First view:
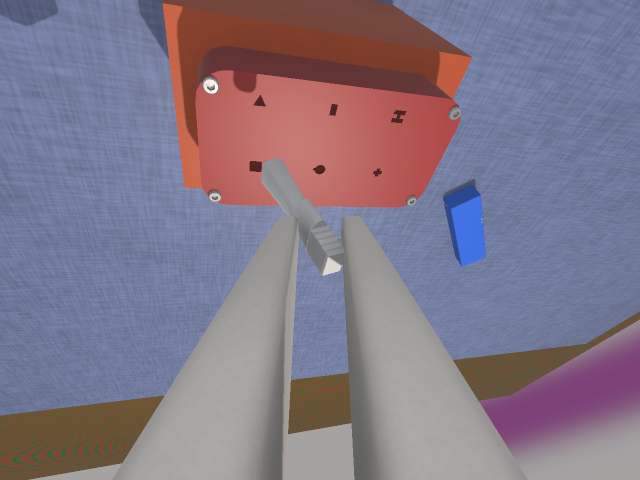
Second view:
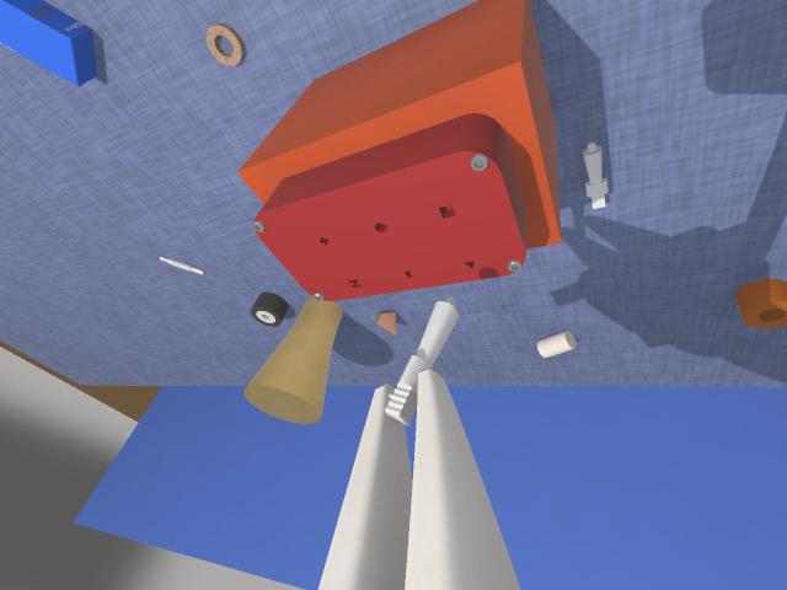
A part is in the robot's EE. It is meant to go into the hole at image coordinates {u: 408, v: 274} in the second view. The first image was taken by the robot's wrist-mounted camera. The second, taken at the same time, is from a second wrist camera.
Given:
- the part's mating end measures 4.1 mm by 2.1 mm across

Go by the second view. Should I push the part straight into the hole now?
Not yet. Swing the part's tail end 12 degrees right and 9 degrees closer to the camera, pivoting on its tip. Move the part 19.2 mm left and 22.2 mm farther from the camera. Then guide it straight in.
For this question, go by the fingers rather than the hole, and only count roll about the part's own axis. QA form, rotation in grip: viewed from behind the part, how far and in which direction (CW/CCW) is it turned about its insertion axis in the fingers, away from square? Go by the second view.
12° CW
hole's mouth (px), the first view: [333, 109]
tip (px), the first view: [267, 164]
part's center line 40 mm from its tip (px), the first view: [322, 246]
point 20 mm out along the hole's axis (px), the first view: [346, 135]
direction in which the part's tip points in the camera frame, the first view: [-0.46, -0.67, 0.58]
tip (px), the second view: [452, 300]
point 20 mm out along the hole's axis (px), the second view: [399, 309]
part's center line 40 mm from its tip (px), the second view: [405, 400]
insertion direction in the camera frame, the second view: [0.22, -0.75, 0.62]
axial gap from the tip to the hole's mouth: 27.2 mm
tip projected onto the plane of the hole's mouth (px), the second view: [461, 248]
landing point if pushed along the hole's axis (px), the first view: [260, 125]
